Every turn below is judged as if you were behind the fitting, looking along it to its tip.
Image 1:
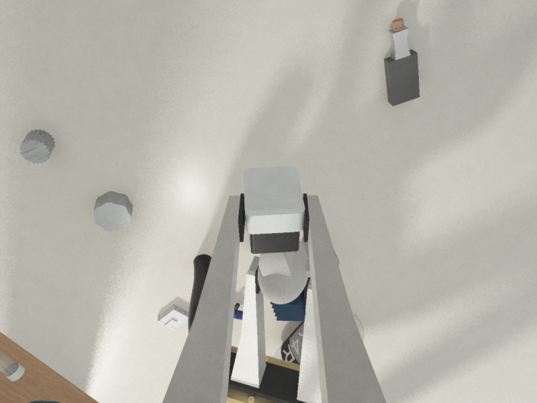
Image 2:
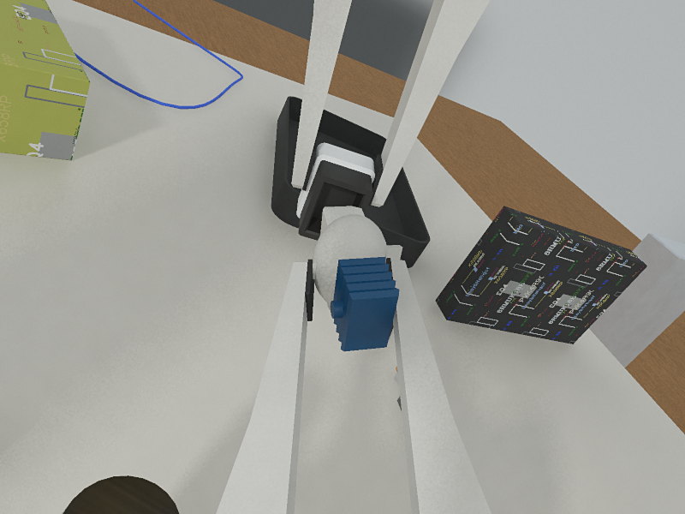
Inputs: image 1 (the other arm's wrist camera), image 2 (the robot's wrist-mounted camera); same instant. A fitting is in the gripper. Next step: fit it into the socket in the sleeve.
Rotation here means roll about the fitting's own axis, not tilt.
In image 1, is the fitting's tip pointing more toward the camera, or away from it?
Toward
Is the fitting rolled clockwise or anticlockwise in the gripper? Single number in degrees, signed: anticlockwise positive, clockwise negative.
-7
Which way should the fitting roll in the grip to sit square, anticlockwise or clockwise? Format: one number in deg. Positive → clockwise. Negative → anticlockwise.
-7
